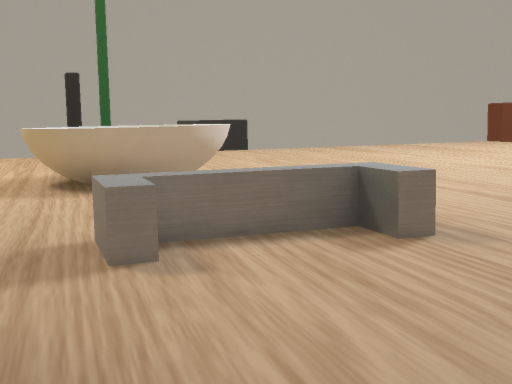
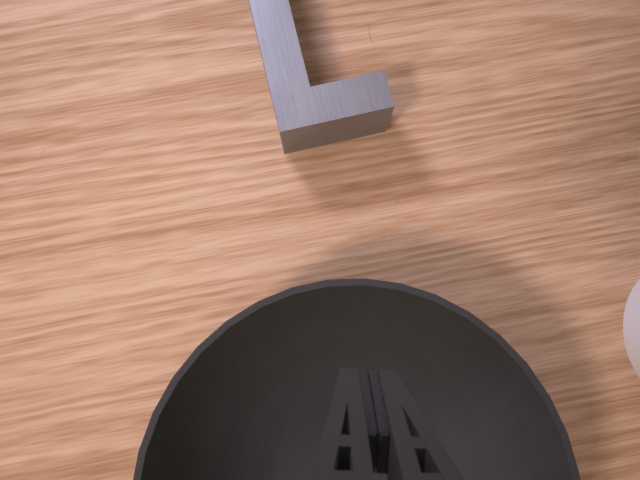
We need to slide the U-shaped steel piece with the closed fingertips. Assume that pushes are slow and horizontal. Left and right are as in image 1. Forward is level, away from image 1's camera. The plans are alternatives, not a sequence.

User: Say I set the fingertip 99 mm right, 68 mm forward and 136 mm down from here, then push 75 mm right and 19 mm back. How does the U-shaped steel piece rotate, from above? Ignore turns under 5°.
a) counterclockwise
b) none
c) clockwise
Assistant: a

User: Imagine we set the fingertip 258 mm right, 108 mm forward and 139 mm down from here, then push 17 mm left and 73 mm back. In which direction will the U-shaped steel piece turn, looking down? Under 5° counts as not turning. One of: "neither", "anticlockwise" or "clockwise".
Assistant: clockwise

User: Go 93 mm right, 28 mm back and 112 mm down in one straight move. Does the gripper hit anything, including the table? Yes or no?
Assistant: No

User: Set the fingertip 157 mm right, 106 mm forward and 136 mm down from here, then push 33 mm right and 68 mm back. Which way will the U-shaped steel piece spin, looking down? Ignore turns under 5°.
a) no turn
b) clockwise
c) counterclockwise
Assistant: a

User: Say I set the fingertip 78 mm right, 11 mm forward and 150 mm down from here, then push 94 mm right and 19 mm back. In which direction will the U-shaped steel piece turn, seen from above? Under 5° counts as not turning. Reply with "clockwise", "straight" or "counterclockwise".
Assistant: counterclockwise

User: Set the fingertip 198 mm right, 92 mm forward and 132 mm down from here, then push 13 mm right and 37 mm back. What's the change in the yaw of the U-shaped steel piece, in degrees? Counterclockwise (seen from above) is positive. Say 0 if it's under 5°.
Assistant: -15
